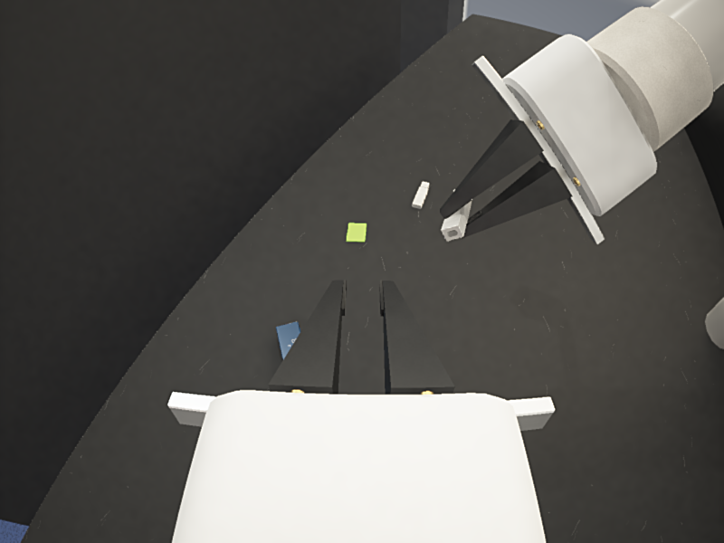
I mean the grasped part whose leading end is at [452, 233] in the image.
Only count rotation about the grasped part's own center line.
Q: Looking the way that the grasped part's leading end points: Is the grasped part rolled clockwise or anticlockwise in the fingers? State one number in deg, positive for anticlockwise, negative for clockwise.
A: 14.1

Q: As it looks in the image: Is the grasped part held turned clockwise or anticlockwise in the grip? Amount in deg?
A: Clockwise, 14.1°
